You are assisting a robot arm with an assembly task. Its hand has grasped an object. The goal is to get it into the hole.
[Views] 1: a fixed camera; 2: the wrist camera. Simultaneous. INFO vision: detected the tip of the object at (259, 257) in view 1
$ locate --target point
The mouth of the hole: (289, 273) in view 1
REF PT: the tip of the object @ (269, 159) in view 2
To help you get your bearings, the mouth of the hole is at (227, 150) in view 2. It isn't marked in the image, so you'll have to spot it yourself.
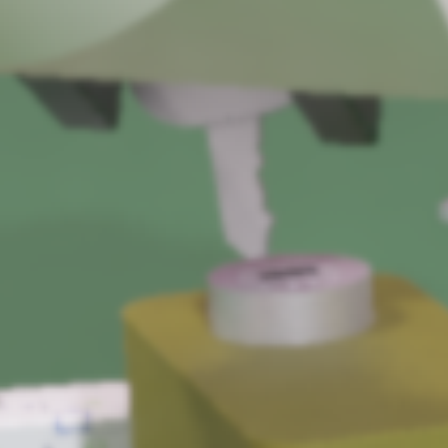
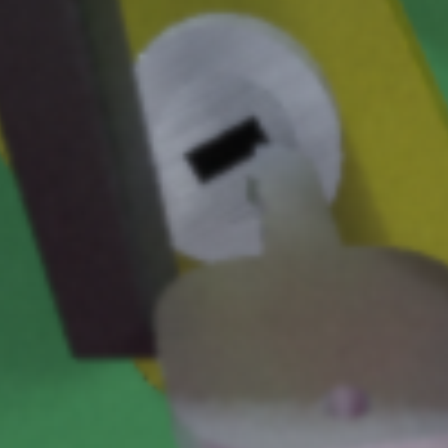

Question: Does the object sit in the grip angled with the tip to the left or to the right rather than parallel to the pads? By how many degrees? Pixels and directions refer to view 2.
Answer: Left, 14°
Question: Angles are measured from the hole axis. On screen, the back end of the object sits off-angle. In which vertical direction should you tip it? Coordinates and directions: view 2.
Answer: Up
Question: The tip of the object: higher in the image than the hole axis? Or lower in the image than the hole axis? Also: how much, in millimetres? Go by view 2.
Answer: Lower, 0.4 mm
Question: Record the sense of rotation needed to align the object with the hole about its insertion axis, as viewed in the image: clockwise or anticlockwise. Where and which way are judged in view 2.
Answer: anticlockwise
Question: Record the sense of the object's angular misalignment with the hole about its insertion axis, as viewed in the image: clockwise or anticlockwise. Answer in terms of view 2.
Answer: clockwise
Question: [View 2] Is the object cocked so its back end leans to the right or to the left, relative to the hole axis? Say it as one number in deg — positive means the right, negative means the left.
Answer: +10
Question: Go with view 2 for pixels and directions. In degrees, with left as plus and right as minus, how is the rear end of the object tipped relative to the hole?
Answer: -10°
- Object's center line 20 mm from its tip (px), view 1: (233, 108)
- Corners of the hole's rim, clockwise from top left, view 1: (256, 274), (314, 267), (321, 272), (263, 279)
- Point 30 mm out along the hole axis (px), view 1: (276, 49)
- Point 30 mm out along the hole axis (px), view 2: (202, 237)
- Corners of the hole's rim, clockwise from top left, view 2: (182, 153), (255, 114), (272, 146), (200, 185)
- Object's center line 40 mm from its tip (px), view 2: (348, 424)
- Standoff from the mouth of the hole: 2.1 mm
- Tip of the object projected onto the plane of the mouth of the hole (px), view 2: (270, 154)
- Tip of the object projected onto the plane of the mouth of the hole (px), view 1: (260, 273)
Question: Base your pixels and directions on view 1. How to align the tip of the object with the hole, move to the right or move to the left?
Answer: Right
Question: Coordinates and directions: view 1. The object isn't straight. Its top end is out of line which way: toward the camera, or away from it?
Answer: away
